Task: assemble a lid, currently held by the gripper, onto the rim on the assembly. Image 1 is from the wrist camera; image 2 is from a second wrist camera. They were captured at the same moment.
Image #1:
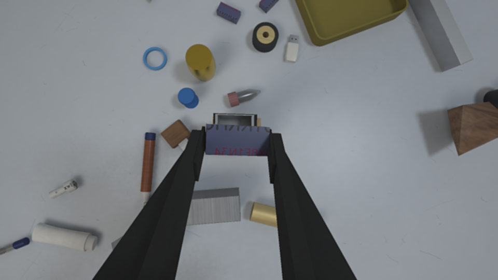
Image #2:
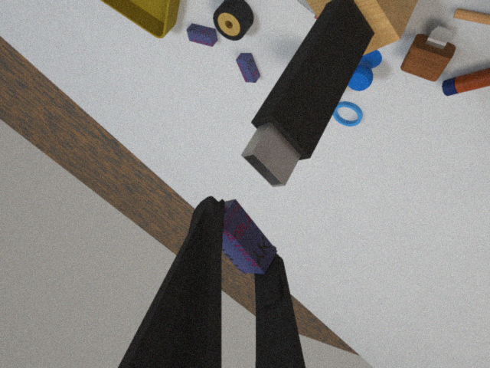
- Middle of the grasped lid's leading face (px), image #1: (234, 138)
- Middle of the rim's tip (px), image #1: (234, 121)
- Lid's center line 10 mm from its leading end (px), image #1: (237, 140)
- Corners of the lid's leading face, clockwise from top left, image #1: (205, 123), (263, 126), (262, 153), (204, 151)
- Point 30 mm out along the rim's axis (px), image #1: (233, 114)
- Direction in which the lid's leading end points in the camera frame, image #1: [-0.19, -0.08, 0.98]
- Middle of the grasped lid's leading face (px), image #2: (245, 226)
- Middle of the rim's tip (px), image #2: (263, 170)
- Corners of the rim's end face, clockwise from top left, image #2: (240, 155), (252, 152), (285, 185), (273, 187)
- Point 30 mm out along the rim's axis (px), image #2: (234, 221)
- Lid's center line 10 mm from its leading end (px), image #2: (233, 244)
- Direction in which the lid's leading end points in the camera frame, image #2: [0.49, -0.65, 0.58]
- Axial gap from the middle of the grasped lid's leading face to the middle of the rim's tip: 33.9 mm
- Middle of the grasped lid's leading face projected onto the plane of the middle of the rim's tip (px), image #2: (279, 165)
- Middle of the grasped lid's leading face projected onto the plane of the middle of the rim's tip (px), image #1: (235, 141)

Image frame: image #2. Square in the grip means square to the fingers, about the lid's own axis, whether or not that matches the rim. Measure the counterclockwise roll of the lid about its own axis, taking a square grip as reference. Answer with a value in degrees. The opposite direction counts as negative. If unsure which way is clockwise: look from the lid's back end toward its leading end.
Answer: -1

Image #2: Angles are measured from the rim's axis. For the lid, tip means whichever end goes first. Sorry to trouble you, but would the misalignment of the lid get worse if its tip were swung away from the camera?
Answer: Yes

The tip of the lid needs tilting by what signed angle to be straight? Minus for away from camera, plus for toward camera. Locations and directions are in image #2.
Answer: +11°

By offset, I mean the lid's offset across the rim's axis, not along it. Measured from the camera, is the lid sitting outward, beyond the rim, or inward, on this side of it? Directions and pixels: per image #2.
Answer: Inward

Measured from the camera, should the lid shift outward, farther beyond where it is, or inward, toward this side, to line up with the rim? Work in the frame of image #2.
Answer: Outward

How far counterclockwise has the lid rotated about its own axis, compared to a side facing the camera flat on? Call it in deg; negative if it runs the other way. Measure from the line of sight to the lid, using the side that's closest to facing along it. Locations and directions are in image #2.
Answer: -30

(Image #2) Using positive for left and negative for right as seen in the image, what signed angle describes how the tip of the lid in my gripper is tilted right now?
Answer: -4°
